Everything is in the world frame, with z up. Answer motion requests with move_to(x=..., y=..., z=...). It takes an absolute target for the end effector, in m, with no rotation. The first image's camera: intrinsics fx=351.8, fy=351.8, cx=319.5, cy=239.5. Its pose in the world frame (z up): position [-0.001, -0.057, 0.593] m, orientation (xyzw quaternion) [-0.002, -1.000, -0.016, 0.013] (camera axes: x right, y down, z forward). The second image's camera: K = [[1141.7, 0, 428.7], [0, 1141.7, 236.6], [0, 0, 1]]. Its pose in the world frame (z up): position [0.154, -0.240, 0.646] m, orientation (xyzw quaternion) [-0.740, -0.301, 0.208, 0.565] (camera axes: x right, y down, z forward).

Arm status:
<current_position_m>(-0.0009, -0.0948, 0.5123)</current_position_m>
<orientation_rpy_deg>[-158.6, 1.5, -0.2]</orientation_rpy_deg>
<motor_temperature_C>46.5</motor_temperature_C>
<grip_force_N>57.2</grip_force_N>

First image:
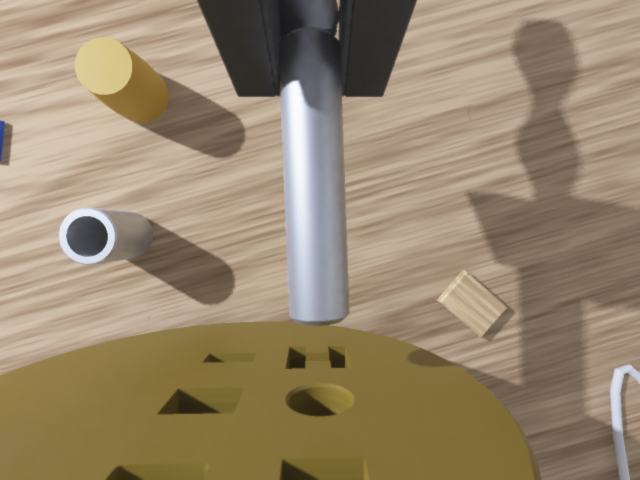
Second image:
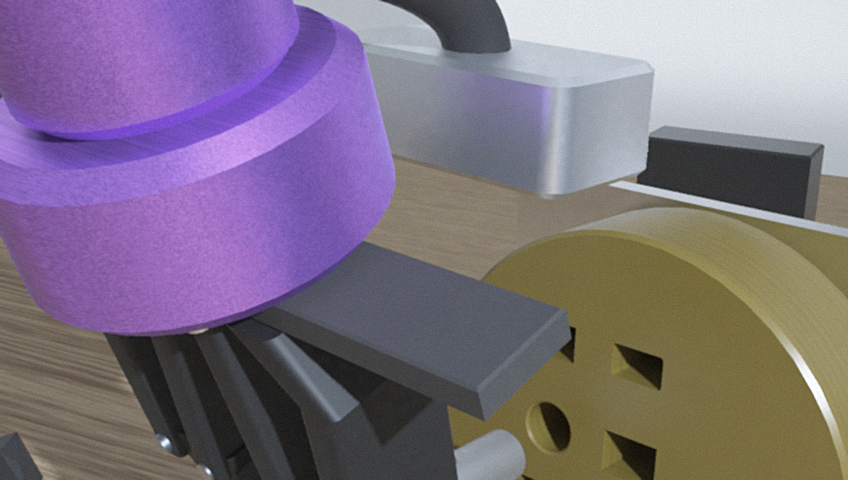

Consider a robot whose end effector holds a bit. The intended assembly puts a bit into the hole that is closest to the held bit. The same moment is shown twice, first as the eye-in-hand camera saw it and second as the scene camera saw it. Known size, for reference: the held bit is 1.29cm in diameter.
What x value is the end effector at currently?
-0.0009

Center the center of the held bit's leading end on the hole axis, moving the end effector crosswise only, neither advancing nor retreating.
move_to(x=-0.0009, y=-0.0948, z=0.5136)
